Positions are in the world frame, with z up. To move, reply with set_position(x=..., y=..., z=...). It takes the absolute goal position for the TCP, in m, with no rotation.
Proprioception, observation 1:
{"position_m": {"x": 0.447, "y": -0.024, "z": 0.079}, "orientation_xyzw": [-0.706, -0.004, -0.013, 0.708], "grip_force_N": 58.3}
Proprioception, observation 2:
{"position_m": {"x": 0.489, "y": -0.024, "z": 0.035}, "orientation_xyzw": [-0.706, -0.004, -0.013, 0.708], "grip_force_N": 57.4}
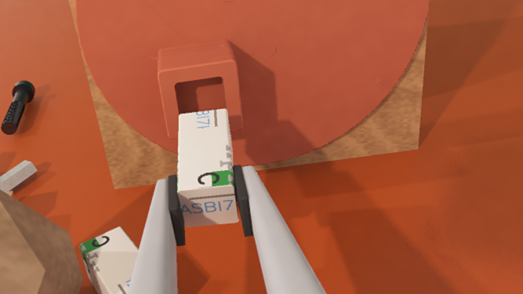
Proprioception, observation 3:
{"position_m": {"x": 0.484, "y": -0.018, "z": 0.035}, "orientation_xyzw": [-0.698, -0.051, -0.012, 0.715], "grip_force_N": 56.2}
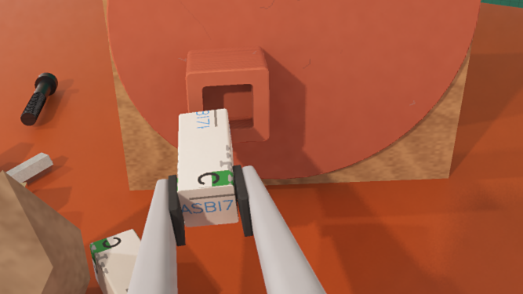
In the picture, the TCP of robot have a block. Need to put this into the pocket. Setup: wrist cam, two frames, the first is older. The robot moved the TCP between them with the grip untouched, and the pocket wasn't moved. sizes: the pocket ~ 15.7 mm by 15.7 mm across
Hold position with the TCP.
set_position(x=0.484, y=-0.018, z=0.035)

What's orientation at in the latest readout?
[-0.698, -0.051, -0.012, 0.715]

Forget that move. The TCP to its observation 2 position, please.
set_position(x=0.489, y=-0.024, z=0.035)
